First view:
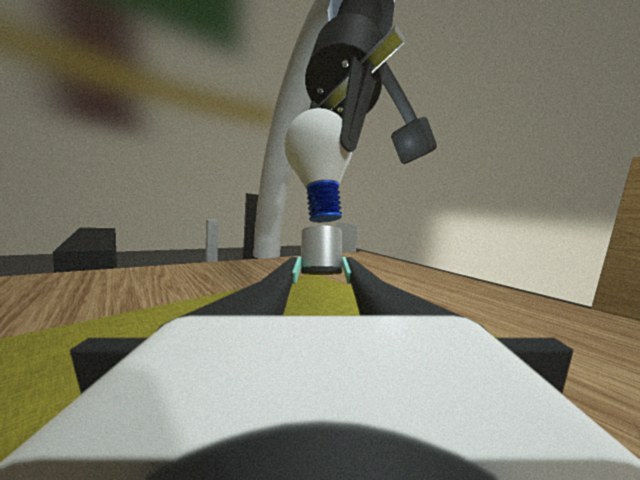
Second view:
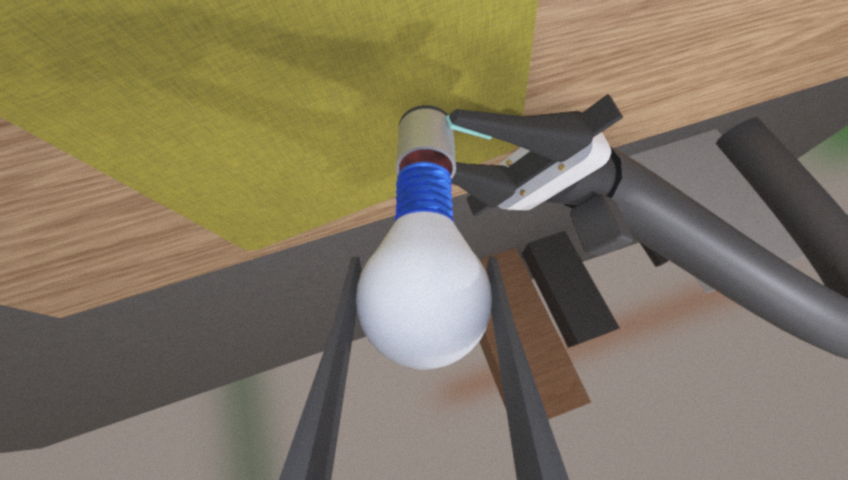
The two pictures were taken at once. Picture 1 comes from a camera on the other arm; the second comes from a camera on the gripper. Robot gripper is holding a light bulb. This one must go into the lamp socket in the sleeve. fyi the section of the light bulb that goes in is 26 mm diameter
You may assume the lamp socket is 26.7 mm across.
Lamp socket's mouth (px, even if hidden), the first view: [321, 231]
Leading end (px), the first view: [325, 219]
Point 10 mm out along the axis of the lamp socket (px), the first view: [321, 217]
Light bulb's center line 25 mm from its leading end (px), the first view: [322, 187]
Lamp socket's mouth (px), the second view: [425, 169]
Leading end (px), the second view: [423, 178]
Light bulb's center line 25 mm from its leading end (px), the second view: [423, 225]
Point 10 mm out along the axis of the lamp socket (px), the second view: [425, 184]
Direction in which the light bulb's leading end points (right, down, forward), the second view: [0.00, -0.90, 0.44]
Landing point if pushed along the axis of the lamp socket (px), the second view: [423, 162]
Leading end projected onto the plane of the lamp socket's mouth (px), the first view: [325, 232]
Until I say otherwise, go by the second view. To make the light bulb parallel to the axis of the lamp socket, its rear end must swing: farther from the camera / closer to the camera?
Closer
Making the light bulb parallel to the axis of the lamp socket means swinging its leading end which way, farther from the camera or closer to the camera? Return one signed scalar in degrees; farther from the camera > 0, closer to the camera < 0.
7.0
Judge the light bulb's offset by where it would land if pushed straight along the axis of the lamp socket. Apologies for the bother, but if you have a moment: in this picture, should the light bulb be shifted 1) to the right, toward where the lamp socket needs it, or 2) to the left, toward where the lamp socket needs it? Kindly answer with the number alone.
1
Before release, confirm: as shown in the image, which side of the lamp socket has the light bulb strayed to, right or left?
Left
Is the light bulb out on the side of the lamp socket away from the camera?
No
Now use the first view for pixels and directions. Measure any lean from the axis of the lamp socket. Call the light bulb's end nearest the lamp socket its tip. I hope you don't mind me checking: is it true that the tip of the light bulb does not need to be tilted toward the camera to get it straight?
No
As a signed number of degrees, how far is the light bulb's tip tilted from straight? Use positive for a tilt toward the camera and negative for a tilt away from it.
-4.4°
